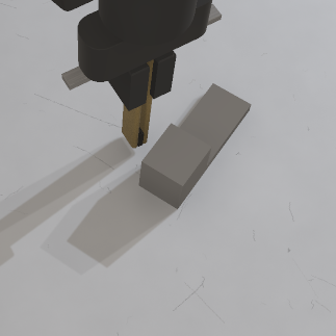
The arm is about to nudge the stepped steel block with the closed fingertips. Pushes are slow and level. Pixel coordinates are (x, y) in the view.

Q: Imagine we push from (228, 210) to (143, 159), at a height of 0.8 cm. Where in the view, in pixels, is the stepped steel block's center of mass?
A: (184, 154)

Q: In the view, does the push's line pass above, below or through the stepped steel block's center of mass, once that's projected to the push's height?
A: Below it

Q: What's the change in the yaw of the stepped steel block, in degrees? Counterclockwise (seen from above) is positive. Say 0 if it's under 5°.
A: -46
